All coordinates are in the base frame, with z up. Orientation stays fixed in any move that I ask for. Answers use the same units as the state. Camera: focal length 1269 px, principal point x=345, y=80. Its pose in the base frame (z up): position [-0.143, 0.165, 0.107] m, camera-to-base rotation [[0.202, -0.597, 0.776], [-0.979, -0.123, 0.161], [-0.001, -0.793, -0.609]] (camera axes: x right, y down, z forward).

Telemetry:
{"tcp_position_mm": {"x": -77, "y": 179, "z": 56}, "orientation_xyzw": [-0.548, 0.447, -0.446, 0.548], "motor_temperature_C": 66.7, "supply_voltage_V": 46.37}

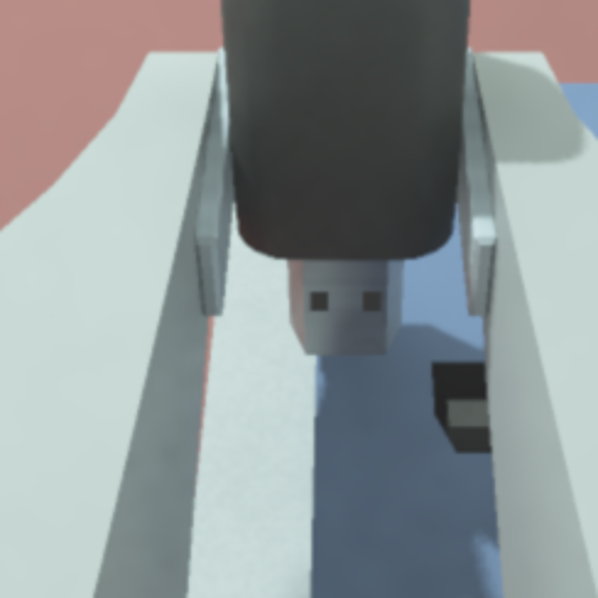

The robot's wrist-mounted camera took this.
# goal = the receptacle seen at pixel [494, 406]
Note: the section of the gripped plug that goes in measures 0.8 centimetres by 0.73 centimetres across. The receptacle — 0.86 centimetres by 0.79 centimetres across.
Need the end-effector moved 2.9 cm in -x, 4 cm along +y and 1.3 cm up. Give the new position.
{"x": -106, "y": 219, "z": 69}
